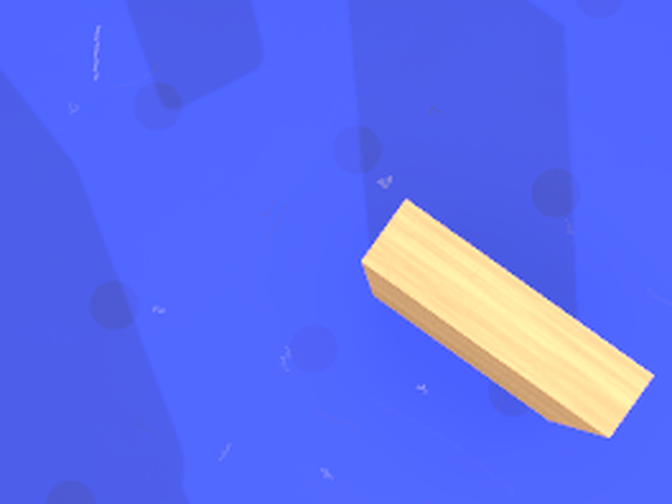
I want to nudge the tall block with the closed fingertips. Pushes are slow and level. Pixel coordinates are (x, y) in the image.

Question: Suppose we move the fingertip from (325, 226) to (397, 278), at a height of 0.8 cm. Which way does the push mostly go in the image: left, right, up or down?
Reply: right

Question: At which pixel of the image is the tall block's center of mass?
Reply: (489, 328)

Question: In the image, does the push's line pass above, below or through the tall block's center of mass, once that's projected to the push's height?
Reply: Through it

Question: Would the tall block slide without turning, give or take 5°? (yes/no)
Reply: yes
